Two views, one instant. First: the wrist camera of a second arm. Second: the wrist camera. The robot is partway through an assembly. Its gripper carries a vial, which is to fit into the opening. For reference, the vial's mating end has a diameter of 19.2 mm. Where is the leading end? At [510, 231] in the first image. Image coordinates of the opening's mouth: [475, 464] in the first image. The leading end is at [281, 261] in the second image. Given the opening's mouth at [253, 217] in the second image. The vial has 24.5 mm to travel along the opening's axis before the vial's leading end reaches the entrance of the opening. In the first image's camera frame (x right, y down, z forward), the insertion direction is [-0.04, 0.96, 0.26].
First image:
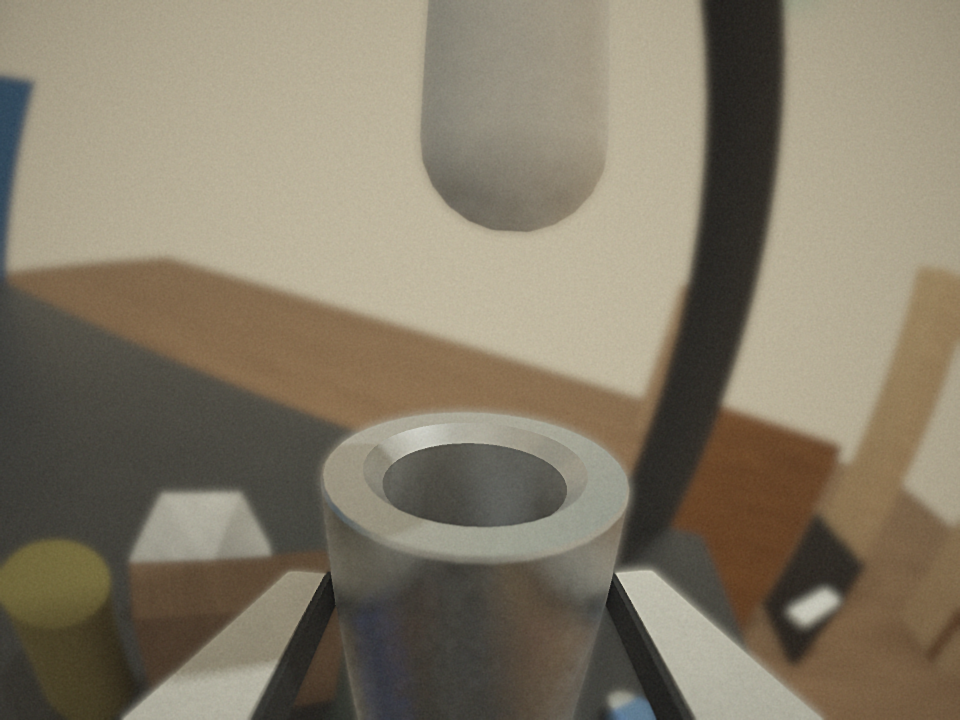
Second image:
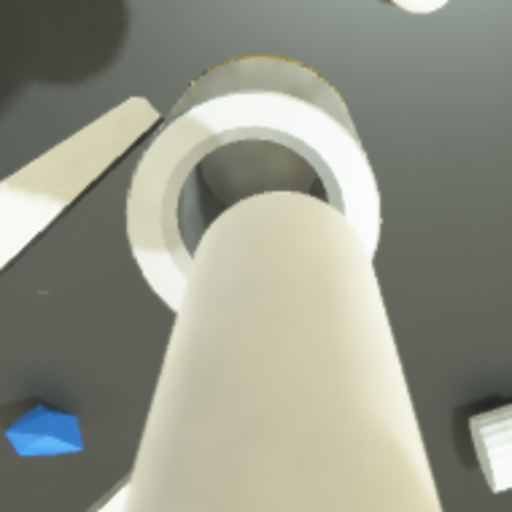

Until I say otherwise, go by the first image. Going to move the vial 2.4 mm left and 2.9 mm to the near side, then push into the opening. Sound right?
Yes. It's already straight, so go ahead.
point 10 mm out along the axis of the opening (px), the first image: [479, 376]
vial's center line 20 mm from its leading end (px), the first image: [517, 47]
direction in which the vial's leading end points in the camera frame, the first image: [-0.04, 0.96, 0.26]
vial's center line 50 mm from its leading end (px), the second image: [281, 413]
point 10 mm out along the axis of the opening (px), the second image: [251, 234]
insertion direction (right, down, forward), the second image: [0.00, -0.09, 1.00]
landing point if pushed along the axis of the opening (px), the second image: [281, 217]
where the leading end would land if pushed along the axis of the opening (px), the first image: [497, 454]
